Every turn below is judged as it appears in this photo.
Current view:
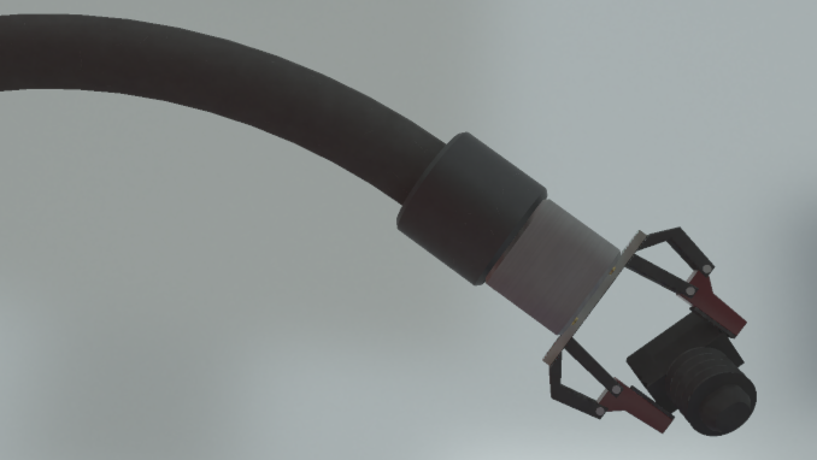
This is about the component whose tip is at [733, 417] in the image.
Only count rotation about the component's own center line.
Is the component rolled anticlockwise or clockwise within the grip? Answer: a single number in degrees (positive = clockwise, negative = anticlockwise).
16
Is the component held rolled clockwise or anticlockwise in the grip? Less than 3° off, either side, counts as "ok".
Clockwise
